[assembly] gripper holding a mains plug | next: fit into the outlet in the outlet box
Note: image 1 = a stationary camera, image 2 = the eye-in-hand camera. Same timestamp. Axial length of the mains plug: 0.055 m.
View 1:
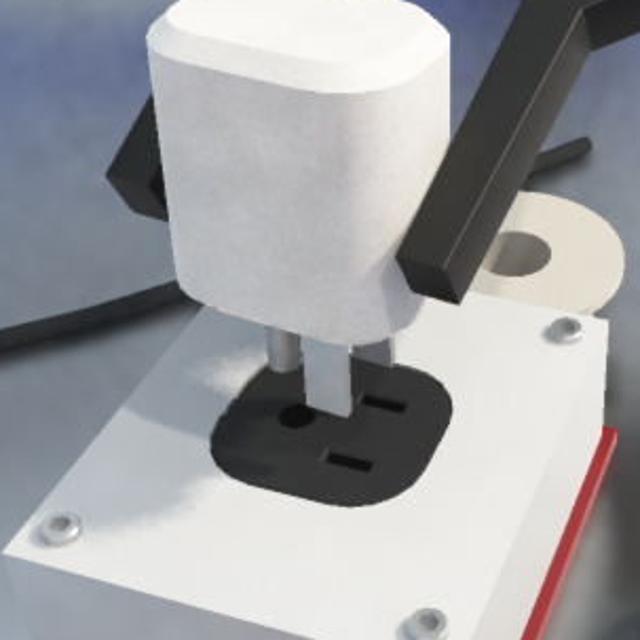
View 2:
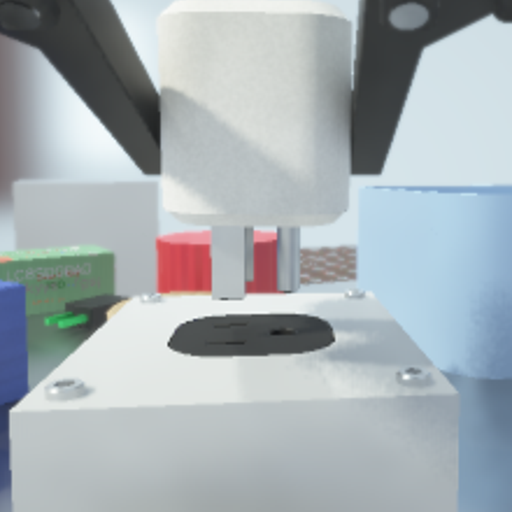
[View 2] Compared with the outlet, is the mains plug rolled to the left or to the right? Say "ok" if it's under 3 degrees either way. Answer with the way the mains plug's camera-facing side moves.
left
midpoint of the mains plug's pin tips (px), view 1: [320, 375]
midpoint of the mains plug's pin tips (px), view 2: [259, 289]
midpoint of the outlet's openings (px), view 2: [253, 332]
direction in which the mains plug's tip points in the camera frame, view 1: [-0.04, 0.84, 0.54]
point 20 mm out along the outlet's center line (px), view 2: [252, 235]
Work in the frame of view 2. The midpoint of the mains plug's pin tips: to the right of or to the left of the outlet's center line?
right
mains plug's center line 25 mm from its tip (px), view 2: [258, 167]
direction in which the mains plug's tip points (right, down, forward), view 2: [-0.01, 0.99, 0.15]
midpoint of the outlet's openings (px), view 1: [333, 422]
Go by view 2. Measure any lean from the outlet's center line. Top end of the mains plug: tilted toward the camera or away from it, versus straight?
Toward
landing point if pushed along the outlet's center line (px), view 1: [325, 420]
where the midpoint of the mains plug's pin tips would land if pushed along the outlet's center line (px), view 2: [259, 332]
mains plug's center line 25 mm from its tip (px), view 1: [311, 225]
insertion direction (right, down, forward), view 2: [0.00, 1.00, 0.06]
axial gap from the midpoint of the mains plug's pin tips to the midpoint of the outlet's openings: 9 mm
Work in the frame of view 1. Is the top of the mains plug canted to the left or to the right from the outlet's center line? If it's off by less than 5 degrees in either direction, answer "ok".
ok
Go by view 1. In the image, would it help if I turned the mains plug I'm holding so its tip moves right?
Yes
